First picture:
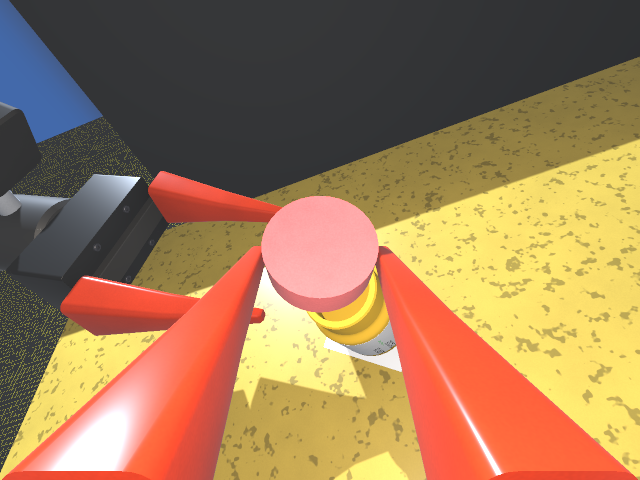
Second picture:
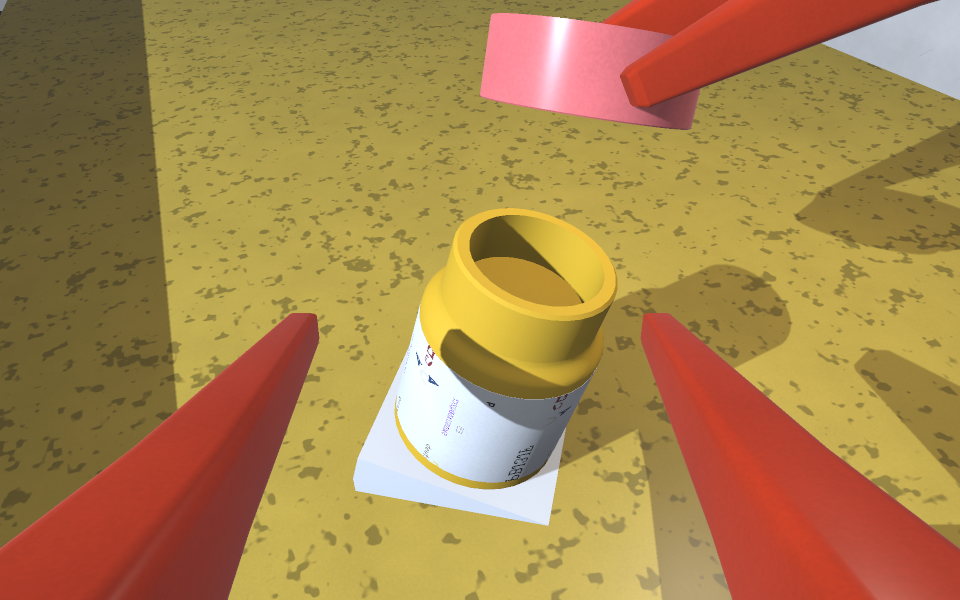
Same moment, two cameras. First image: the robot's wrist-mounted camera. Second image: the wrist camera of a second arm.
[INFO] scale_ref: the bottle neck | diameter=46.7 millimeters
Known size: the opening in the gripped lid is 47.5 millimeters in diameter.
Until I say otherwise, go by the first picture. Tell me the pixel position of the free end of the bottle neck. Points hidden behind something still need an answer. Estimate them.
[337, 288]

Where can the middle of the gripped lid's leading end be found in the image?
[320, 261]

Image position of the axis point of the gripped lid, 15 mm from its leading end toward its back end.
[320, 246]

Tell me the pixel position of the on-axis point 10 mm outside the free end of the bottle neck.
[331, 283]

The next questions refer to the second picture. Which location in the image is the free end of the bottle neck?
[537, 257]

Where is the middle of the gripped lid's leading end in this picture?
[583, 112]

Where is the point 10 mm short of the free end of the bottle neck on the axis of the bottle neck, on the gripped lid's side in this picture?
[548, 228]

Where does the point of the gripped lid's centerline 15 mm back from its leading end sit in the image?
[596, 46]

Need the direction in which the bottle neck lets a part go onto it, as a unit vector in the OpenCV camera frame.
[-0.24, 0.72, 0.65]

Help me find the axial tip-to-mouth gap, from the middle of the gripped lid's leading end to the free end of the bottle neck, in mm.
40.8 mm

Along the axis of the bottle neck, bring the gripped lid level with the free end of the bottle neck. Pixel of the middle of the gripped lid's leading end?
[534, 243]

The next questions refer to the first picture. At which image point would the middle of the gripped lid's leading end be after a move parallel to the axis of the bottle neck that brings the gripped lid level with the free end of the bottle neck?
[348, 287]

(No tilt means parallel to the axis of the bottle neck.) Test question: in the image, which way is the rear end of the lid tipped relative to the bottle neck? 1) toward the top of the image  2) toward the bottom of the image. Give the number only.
1

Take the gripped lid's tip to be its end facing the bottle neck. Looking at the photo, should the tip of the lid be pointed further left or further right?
It should be pointed further right.

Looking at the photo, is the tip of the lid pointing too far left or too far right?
It's pointing too far left.

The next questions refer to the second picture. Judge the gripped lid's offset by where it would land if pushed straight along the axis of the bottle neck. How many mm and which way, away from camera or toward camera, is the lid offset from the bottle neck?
6.0 mm away from the camera.

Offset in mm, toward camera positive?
-6.0 mm

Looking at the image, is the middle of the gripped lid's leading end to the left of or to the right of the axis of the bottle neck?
left

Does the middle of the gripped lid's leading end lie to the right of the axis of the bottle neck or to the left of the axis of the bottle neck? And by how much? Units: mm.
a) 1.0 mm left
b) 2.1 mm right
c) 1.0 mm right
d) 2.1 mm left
d
